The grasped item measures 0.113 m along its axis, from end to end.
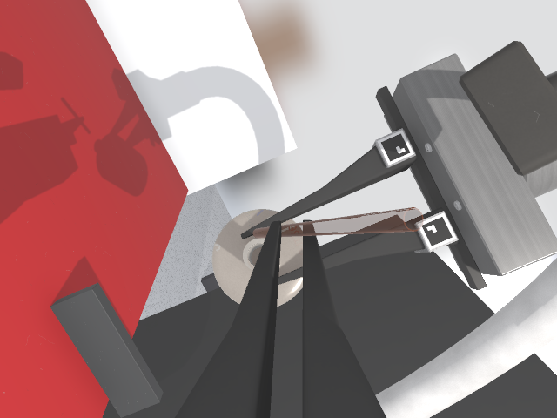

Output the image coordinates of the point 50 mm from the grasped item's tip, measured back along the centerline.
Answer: (295, 229)
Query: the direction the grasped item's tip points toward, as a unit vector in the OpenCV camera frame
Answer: [-0.31, 0.08, 0.95]
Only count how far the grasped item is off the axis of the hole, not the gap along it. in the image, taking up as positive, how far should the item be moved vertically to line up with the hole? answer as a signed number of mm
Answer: -8.9 mm
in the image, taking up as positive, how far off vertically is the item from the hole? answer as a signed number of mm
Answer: +8.9 mm
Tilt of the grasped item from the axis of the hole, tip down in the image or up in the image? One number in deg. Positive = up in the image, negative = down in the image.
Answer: 4
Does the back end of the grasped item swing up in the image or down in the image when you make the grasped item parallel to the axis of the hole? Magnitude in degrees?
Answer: Up, 4°
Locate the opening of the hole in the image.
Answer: (259, 255)
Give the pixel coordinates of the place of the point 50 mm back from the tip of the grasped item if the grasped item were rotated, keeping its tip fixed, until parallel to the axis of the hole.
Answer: (250, 217)
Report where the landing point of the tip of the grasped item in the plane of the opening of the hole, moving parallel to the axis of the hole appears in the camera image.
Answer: (259, 237)
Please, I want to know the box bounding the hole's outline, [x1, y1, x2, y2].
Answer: [247, 243, 270, 266]
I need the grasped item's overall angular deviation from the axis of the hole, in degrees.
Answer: 18°
